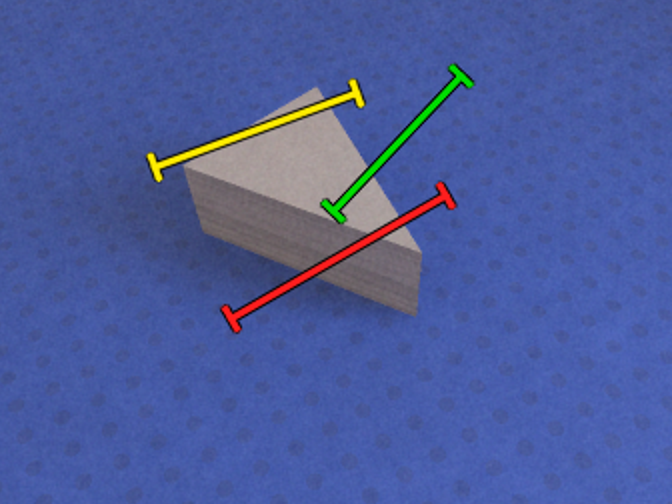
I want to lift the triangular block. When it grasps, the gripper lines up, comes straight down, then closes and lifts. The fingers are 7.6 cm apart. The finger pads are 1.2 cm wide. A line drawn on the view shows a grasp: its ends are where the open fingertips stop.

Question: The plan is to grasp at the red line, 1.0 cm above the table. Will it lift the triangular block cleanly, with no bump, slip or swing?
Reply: Yes
